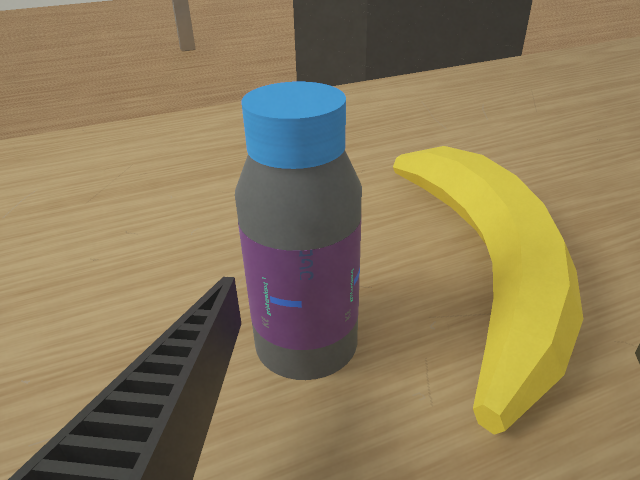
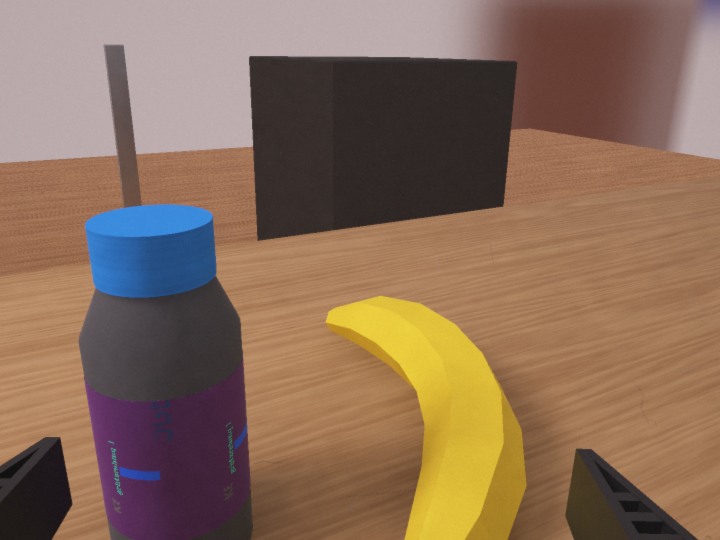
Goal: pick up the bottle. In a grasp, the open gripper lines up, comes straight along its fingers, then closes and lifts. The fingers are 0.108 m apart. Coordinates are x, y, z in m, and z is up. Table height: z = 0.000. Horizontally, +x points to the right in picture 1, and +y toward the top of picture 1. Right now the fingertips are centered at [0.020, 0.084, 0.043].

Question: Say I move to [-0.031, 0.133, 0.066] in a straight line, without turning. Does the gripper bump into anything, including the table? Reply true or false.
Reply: false
